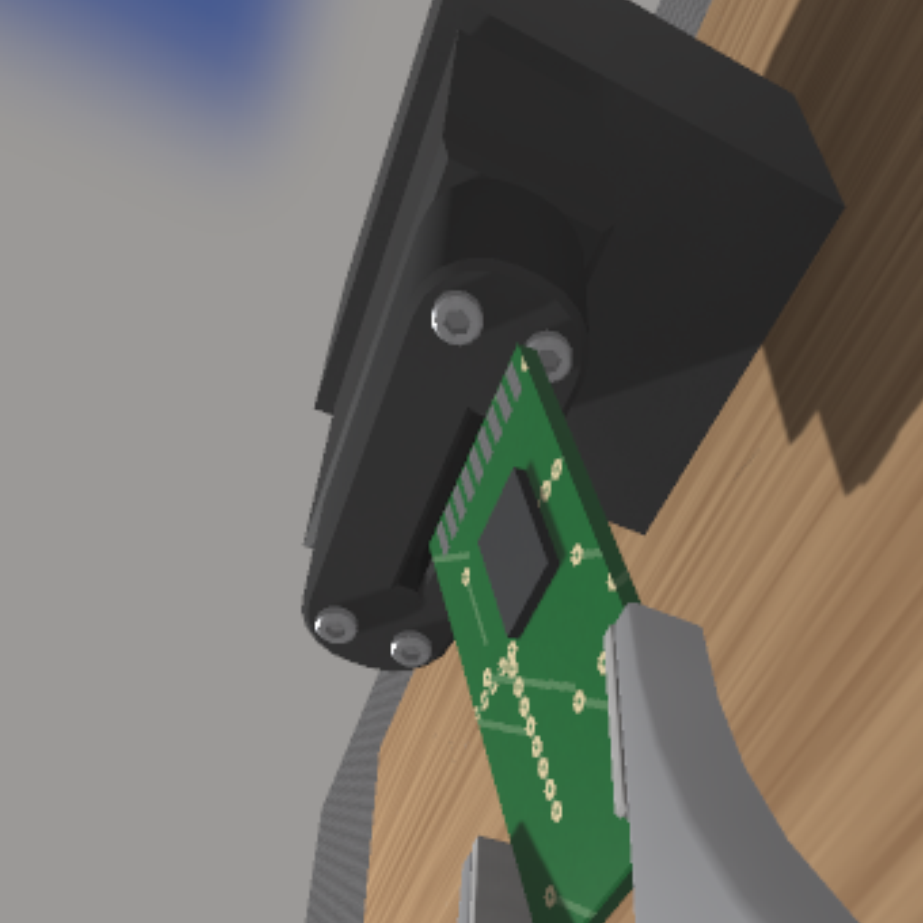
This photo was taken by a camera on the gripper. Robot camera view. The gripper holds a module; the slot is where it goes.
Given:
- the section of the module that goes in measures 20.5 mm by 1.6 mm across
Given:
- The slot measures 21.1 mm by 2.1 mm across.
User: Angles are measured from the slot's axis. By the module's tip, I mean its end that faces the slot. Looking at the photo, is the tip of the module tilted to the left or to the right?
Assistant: To the left.
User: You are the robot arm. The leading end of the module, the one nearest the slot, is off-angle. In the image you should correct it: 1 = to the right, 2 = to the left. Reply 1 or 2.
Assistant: 1
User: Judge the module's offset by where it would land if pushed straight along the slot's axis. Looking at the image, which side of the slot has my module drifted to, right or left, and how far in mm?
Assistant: Right, 2.8 mm
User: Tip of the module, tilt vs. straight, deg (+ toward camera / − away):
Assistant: 4°
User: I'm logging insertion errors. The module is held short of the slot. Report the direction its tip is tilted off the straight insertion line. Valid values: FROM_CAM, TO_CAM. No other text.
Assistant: TO_CAM
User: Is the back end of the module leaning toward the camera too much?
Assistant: No
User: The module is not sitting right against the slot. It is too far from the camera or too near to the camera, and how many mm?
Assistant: Too near to the camera, by 11.1 mm.
